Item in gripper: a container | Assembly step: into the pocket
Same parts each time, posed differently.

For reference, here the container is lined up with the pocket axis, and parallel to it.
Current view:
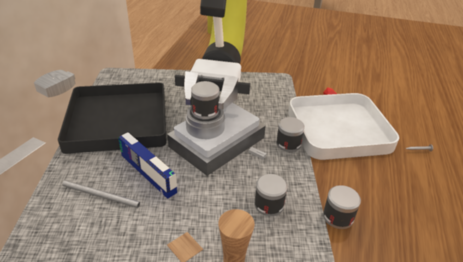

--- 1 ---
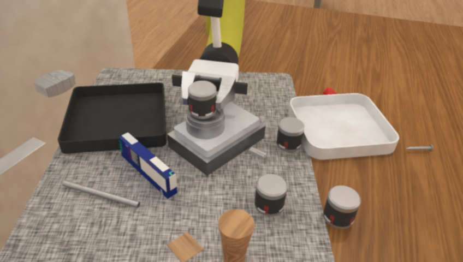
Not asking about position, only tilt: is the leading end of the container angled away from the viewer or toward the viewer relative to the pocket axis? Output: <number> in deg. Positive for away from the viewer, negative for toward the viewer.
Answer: +1.8
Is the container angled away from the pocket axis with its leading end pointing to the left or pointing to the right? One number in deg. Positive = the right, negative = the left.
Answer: +0.4
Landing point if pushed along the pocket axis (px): [202, 112]
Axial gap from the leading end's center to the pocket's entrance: 2.5 mm

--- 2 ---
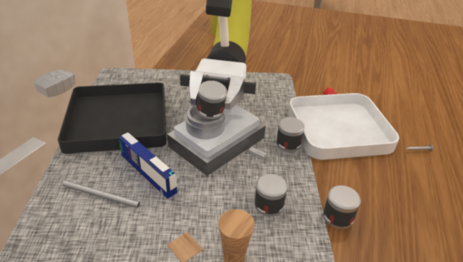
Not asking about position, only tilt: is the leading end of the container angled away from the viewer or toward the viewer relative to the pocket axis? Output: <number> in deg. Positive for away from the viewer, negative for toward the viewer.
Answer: +8.3
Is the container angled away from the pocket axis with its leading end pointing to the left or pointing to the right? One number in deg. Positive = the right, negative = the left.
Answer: -6.0
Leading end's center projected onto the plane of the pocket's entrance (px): [209, 112]
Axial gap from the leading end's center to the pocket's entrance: 3.4 mm
